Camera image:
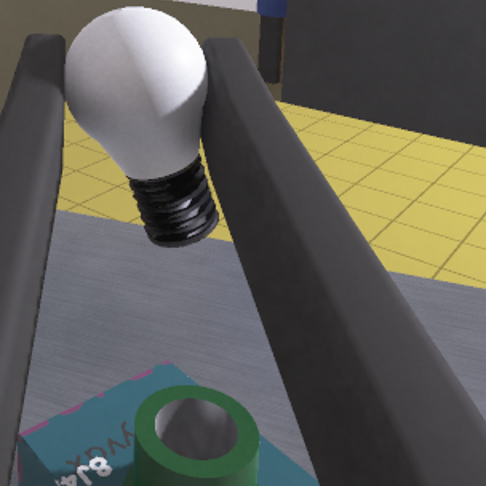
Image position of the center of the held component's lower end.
(183,226)
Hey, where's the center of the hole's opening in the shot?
(196,427)
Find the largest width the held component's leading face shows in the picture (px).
74 px
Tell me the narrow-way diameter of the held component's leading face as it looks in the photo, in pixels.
39 px
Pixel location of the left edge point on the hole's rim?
(154,422)
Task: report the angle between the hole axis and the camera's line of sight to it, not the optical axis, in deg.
50°
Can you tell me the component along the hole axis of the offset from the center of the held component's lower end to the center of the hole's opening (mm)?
35.7 mm
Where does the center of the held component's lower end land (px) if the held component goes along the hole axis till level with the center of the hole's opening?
(177,399)
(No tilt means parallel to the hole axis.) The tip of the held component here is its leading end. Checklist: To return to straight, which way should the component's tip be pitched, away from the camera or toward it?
The tip should be pitched 5° toward the camera.
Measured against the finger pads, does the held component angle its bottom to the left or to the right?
Right
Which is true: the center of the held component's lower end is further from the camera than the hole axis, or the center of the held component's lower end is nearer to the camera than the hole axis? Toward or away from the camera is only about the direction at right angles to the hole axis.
Further
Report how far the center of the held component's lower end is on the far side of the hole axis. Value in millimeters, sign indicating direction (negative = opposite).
6.5
